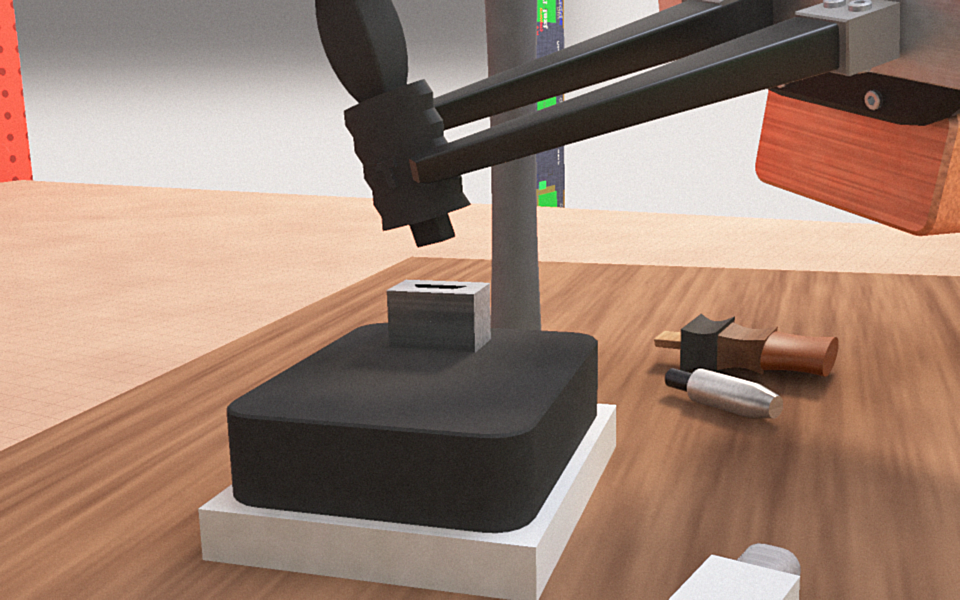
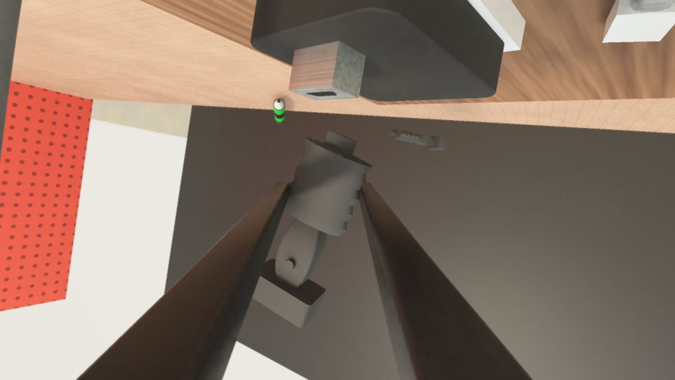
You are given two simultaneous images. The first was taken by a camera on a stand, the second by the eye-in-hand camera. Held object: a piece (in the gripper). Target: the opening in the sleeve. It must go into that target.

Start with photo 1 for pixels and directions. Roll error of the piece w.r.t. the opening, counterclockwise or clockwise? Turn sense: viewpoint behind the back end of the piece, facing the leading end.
Clockwise

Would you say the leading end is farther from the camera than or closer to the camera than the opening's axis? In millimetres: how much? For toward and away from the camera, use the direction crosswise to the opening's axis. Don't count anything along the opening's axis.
Closer, 10.8 mm

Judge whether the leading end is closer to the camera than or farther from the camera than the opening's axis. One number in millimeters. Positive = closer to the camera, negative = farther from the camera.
+10.8

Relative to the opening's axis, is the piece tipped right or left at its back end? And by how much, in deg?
Left, 17.4°

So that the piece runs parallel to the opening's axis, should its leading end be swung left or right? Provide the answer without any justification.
Left

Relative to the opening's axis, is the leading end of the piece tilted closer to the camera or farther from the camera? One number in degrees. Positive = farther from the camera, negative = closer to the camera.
-4.2

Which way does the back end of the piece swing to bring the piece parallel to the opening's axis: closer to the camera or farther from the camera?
Closer

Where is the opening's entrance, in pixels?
[438, 286]

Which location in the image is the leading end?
[434, 243]

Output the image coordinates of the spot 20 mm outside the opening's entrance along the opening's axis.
[436, 201]

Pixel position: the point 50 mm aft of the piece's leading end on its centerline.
[358, 24]

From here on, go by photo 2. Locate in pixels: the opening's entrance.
[322, 94]

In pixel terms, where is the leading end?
[344, 136]

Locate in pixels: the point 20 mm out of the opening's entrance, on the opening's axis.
[313, 153]

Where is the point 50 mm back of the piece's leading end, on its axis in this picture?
[299, 256]

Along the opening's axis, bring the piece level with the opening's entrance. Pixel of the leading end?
[349, 102]

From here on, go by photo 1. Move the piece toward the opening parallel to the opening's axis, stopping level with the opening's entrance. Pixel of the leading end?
[435, 296]
